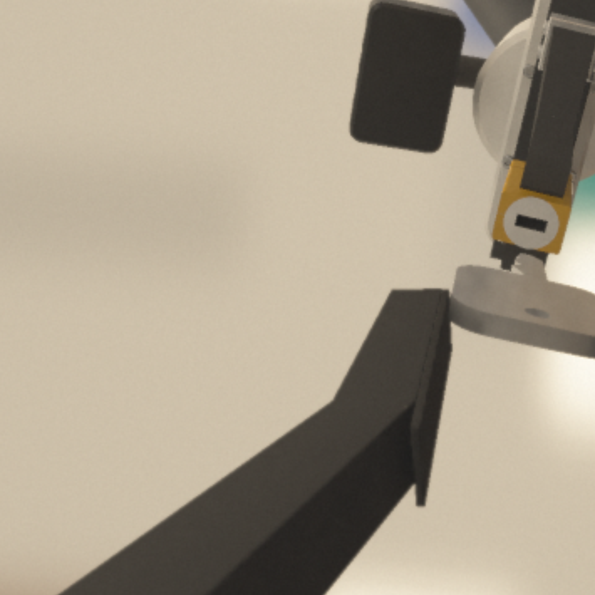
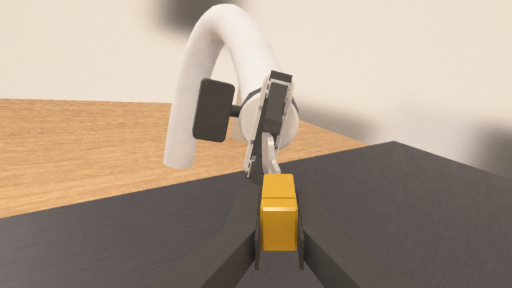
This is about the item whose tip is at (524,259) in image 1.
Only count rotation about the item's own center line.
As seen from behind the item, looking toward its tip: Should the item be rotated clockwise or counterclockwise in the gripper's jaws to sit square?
counterclockwise
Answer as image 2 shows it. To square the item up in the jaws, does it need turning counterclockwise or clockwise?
clockwise
